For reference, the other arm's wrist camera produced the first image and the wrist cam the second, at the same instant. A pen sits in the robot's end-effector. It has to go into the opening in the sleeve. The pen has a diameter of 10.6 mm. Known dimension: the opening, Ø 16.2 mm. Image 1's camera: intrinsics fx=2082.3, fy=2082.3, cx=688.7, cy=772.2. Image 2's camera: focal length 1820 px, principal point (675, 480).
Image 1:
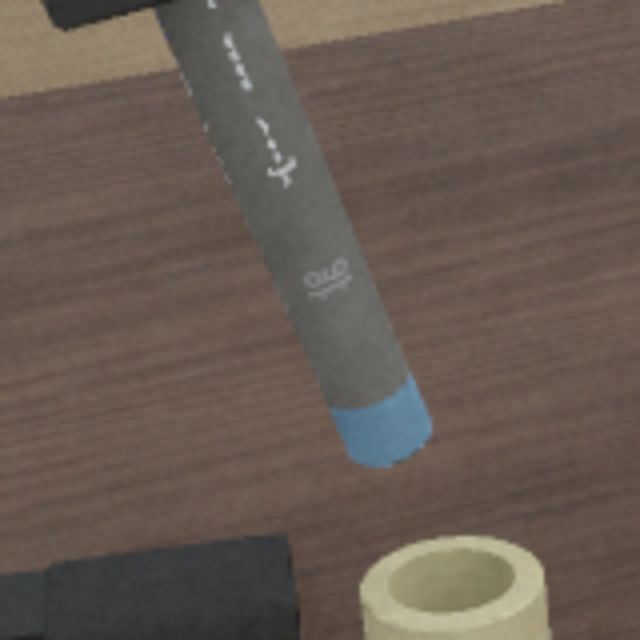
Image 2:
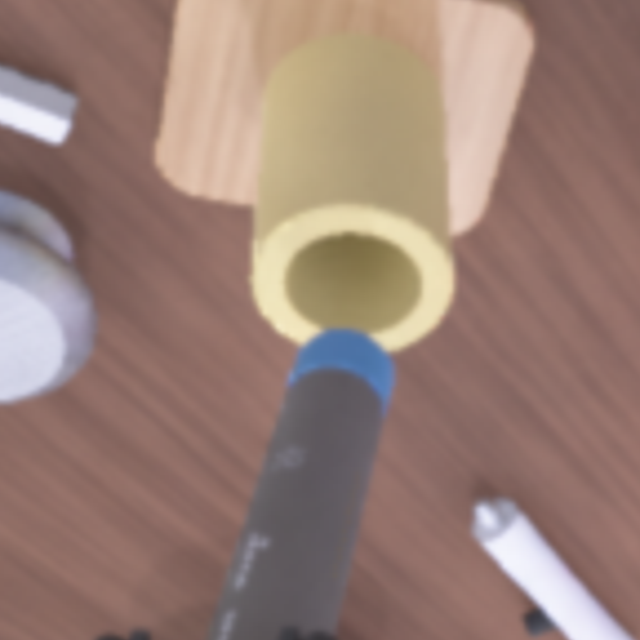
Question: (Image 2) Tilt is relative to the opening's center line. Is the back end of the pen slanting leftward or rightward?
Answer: It slants leftward.
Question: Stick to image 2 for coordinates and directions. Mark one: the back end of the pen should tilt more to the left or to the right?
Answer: right
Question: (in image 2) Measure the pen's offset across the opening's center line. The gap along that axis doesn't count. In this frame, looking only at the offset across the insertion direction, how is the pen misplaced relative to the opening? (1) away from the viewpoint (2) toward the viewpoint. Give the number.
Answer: 2
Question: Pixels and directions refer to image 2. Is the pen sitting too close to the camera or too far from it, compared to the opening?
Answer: Too close
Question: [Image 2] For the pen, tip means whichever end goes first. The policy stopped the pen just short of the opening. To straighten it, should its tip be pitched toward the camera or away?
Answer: Its tip should be pitched toward the camera.
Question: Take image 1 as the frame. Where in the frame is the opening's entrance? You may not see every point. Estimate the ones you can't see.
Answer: (451, 580)
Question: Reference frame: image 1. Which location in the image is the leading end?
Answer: (393, 446)
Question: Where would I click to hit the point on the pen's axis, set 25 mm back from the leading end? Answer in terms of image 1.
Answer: (316, 263)
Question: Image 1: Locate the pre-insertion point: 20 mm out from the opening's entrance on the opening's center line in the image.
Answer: (433, 435)
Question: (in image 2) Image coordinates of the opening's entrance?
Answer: (353, 285)
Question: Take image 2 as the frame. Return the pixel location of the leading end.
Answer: (346, 365)
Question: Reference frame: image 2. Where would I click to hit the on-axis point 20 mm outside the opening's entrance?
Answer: (352, 406)
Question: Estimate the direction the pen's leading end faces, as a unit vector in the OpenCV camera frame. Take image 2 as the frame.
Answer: [0.00, -0.58, 0.82]
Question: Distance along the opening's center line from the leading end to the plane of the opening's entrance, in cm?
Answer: 1.87 cm
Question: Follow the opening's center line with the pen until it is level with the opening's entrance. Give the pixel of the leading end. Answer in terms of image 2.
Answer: (347, 252)
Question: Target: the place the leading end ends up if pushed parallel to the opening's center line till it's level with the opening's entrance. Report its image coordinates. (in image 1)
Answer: (412, 580)
